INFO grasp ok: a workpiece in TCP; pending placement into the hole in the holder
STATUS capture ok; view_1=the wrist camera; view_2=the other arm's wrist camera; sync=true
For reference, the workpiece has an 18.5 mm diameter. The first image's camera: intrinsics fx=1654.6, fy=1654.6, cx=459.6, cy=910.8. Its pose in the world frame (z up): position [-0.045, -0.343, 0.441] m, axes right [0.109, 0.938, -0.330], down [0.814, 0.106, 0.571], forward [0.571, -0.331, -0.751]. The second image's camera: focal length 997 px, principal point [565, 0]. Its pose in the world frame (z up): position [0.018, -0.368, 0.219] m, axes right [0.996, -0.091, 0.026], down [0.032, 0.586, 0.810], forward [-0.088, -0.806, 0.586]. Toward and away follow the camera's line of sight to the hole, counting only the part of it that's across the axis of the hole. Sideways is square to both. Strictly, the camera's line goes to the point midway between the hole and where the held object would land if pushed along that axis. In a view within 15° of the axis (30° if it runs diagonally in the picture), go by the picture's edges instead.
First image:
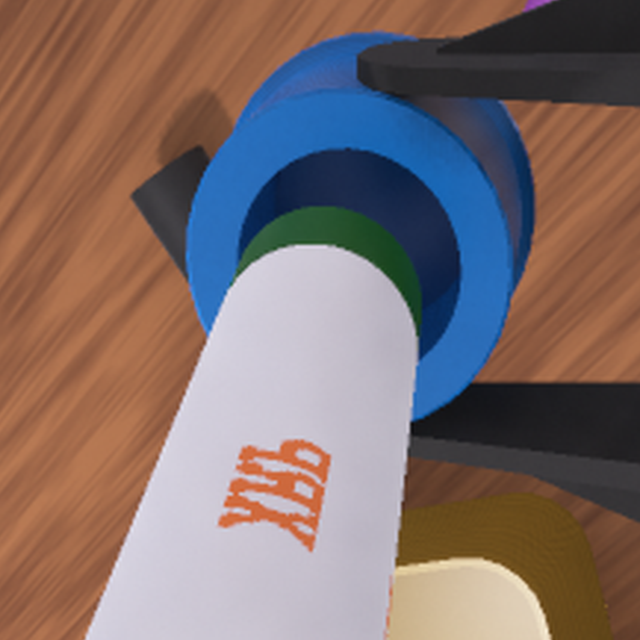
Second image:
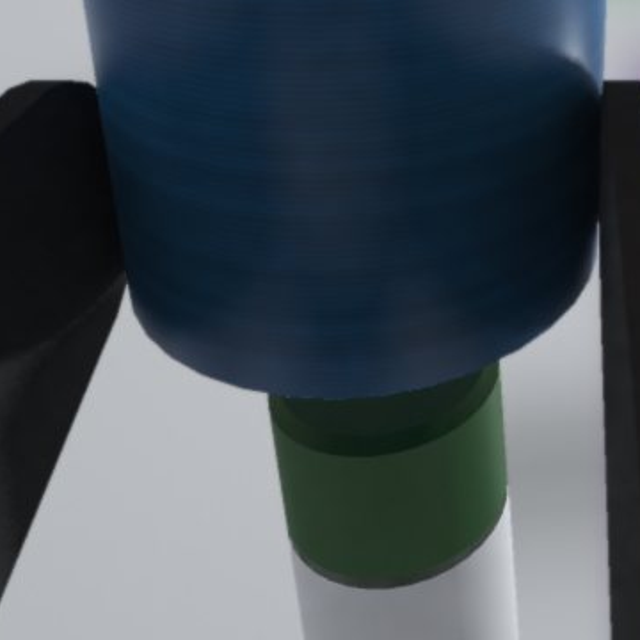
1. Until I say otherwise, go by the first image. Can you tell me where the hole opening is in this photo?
[349, 270]

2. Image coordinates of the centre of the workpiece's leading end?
[328, 302]

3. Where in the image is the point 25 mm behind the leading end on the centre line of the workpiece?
[305, 394]

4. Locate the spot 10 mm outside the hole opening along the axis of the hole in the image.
[337, 294]

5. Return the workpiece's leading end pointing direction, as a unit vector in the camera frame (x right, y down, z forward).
[0.02, -0.61, 0.79]

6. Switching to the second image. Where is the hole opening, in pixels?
[372, 240]

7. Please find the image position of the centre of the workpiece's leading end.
[384, 362]

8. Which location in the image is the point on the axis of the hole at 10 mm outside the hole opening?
[378, 348]

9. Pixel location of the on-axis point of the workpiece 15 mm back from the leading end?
[400, 510]

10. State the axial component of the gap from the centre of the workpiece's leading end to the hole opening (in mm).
11.9 mm

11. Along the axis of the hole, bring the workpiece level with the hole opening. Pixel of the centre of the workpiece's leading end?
[377, 236]

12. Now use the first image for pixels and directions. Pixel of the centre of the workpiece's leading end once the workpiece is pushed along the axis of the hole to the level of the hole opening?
[343, 272]

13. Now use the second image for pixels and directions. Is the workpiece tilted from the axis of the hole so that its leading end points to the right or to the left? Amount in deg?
Left, 3°

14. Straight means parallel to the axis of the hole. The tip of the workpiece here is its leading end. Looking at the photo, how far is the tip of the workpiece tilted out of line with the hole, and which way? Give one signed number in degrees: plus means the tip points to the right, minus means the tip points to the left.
-3°

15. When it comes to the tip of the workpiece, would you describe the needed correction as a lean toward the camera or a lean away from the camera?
Toward

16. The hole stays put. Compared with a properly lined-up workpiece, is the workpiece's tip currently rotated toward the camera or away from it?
The tip is rotated 3° away from the camera.

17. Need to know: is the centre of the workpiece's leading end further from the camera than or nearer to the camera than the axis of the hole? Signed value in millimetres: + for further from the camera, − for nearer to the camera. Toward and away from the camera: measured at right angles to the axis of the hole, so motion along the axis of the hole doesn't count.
0.6

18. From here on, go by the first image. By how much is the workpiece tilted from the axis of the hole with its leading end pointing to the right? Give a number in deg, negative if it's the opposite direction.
-4

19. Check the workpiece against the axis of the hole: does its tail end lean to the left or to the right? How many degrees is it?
Right, 4°
